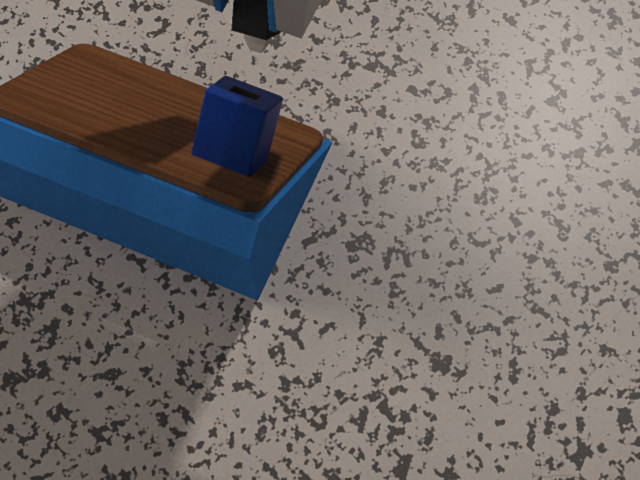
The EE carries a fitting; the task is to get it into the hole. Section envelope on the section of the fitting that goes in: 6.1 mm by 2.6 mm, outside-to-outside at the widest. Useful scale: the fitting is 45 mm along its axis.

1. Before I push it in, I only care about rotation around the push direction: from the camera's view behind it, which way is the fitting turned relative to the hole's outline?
Clockwise
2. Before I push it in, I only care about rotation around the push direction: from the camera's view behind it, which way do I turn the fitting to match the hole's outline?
Counterclockwise
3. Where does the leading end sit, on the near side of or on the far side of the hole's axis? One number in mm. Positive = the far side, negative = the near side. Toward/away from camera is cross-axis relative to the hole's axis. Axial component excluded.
-1.3
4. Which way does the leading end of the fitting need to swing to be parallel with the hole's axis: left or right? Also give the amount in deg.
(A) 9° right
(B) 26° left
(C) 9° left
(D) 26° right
C
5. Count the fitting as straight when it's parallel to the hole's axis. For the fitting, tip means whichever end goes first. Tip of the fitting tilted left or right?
Right
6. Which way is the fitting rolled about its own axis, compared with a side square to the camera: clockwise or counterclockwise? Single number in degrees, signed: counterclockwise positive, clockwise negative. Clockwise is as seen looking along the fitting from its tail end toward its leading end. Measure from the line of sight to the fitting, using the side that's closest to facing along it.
-28
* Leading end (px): [256, 51]
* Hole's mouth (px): [245, 92]
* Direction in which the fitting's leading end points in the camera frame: [-0.10, 0.87, 0.49]
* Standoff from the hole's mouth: 11.6 mm
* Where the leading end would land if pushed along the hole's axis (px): [245, 95]
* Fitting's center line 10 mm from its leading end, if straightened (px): [266, 11]
